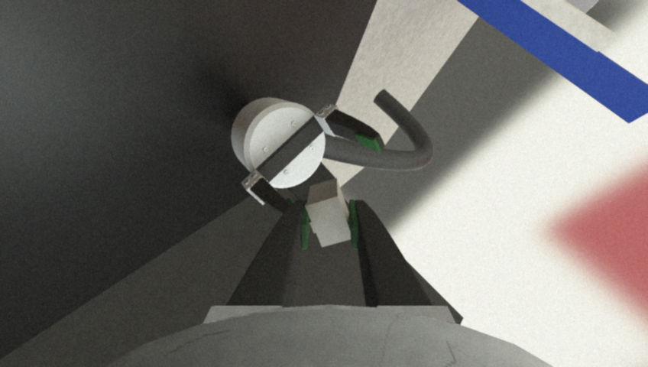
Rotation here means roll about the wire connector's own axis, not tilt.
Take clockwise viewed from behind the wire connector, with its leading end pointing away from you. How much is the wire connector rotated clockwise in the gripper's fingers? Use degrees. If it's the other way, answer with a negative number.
-19
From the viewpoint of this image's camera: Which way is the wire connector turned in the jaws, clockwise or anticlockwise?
Anticlockwise
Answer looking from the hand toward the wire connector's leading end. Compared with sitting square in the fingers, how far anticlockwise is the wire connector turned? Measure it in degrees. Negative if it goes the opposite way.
19
